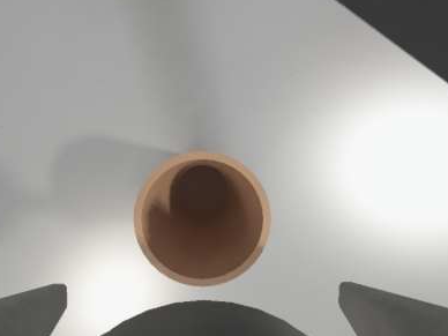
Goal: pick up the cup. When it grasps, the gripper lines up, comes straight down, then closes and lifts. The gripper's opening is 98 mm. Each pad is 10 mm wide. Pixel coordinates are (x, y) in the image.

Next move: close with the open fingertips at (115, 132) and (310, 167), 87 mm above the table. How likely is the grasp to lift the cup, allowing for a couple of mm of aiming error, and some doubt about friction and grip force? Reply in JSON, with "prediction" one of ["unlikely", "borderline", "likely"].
{"prediction": "unlikely"}
